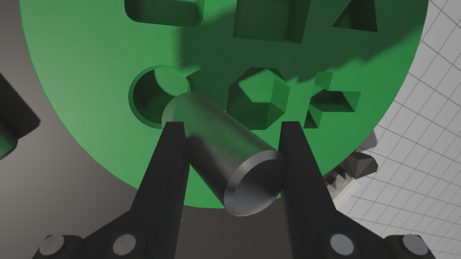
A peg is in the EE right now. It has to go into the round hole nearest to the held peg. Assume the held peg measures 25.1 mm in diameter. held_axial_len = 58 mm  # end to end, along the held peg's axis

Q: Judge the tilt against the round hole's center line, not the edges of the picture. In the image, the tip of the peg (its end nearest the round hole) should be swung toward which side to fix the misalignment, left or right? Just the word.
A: right
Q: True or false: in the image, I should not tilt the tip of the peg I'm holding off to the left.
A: True
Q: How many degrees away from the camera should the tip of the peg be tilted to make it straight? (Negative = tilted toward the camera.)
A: 7.1°
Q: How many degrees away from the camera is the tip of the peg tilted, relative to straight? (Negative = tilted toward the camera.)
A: -7.1°
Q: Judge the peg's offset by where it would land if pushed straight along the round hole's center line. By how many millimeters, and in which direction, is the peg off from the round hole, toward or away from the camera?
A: 7.8 mm away from the camera
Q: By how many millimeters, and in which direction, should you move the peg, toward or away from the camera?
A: 7.8 mm toward the camera
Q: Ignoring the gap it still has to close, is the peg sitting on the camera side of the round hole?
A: No
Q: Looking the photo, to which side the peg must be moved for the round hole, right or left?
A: Left
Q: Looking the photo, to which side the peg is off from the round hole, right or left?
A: Right
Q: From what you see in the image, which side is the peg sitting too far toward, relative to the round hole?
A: The right
